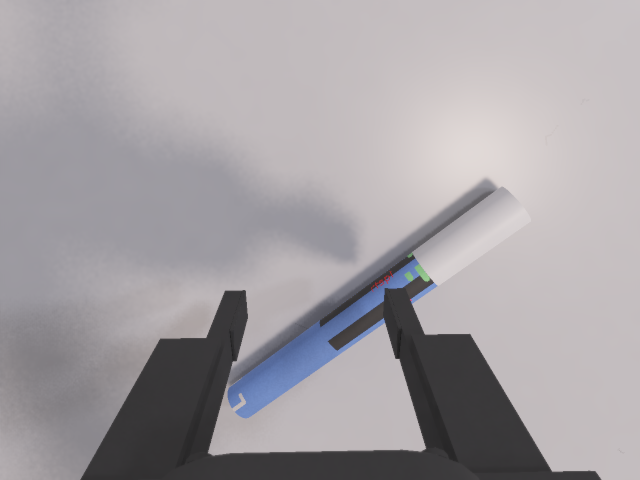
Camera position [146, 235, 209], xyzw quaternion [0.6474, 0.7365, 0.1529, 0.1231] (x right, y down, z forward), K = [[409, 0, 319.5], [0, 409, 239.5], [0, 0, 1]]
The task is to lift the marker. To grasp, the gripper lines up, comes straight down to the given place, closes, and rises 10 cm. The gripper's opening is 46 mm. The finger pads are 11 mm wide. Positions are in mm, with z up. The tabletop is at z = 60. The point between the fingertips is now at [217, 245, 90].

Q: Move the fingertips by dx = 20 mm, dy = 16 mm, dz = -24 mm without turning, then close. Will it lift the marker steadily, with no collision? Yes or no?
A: Yes
